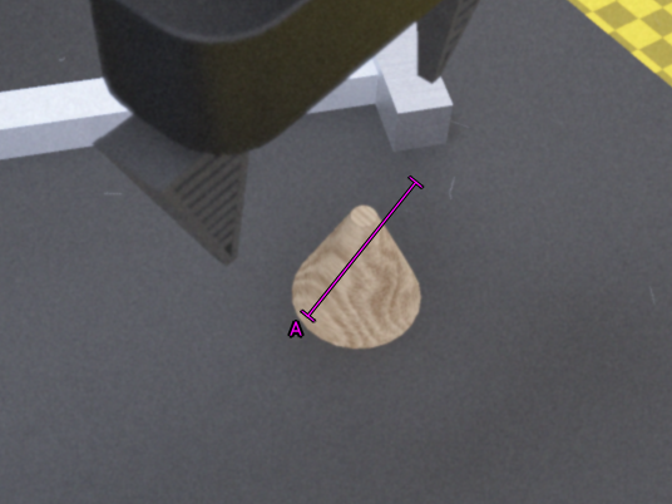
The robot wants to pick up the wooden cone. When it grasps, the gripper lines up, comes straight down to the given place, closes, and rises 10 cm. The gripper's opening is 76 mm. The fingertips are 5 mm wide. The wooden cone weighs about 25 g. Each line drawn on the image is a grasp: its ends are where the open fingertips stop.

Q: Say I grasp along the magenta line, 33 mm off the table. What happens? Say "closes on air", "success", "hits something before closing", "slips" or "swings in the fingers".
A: success
